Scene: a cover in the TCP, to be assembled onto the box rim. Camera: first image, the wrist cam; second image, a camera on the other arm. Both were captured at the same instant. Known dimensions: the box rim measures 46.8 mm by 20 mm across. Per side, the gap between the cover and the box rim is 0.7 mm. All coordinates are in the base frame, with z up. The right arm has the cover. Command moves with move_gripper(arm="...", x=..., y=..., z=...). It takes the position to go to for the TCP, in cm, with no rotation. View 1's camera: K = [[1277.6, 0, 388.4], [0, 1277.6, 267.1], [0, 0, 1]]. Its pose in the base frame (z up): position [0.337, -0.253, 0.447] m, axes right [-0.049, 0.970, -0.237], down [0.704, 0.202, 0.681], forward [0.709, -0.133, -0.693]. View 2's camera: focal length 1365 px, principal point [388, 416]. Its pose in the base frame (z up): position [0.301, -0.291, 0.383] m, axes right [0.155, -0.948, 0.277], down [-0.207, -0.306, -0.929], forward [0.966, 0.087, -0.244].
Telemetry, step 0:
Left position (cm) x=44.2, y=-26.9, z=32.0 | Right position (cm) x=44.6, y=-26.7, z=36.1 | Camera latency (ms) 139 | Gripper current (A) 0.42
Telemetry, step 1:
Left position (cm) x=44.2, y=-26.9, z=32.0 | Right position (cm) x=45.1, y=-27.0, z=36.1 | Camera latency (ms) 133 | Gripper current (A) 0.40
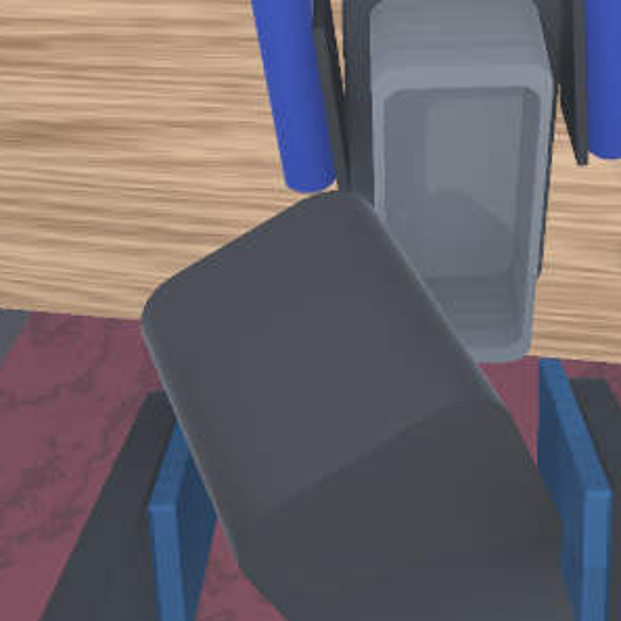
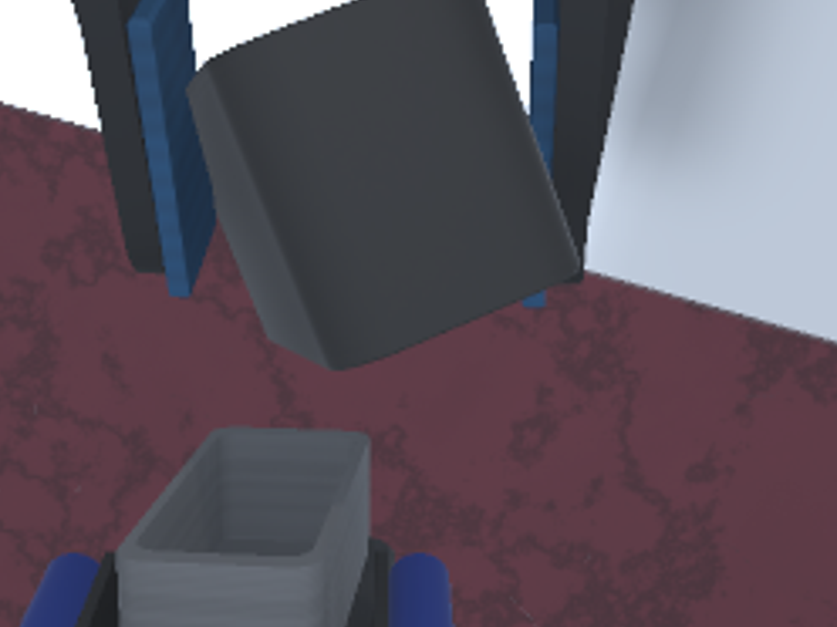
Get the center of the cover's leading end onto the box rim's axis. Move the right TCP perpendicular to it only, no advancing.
move_gripper(arm="right", x=44.5, y=-25.5, z=35.7)

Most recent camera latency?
133 ms
